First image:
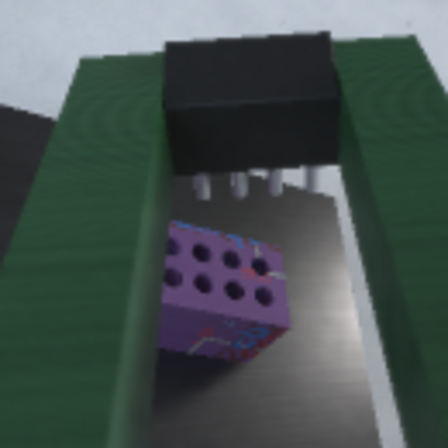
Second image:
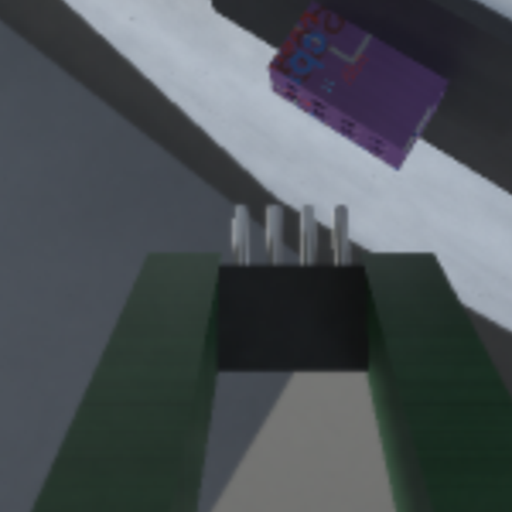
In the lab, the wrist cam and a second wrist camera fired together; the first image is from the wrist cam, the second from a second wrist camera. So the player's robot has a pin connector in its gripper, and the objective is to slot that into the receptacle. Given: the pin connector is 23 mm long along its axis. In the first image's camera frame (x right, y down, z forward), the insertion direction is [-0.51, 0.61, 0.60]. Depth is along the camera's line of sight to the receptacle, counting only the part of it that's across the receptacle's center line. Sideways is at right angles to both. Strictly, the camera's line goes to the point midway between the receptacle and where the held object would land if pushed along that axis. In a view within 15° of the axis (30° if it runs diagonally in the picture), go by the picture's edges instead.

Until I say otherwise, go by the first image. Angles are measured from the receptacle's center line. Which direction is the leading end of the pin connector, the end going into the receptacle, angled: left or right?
right
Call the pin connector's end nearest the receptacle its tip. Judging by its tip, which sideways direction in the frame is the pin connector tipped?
Right
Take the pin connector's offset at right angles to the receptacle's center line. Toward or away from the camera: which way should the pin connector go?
Toward the camera
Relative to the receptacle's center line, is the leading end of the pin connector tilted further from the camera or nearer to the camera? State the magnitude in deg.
Further, 23.3°
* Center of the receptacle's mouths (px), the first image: x=217, y=271
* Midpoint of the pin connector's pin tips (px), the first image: x=256, y=176
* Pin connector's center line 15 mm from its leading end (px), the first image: x=252, y=108
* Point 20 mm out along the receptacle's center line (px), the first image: x=291, y=199
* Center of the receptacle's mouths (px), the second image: x=334, y=119
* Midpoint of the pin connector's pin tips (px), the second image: x=291, y=209
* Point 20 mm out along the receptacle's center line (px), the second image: x=261, y=233
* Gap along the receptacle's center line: 13.9 mm
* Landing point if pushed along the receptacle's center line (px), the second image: x=338, y=134
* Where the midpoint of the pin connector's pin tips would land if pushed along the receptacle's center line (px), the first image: x=209, y=225
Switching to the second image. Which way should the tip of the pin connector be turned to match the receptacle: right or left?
Right
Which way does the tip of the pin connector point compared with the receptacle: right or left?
Left
